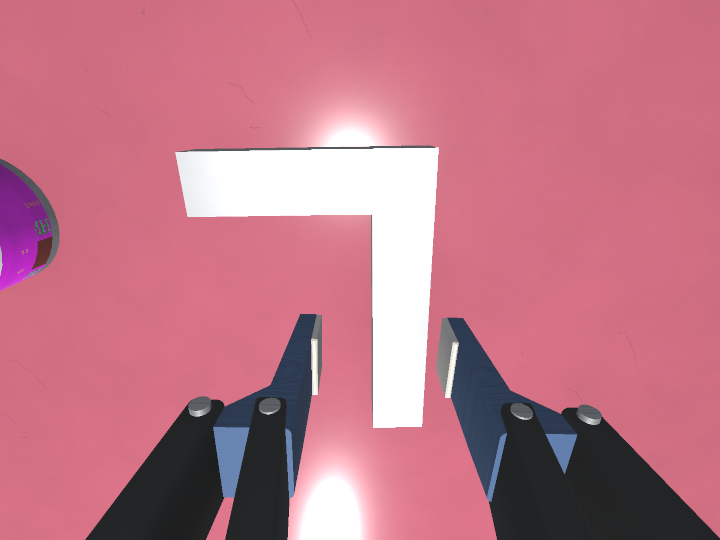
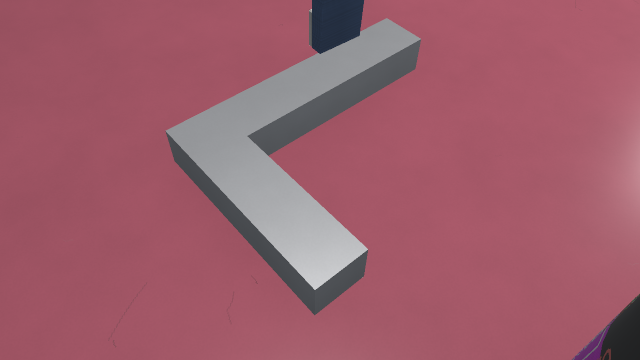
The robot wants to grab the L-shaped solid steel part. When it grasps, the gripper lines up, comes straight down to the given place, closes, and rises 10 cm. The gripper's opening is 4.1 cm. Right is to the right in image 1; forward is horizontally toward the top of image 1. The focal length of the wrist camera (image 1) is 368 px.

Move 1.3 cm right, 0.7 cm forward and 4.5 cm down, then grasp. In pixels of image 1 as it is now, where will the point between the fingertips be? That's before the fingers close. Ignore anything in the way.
(404, 276)

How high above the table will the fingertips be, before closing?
2.8 cm

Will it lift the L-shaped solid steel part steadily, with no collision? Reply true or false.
false
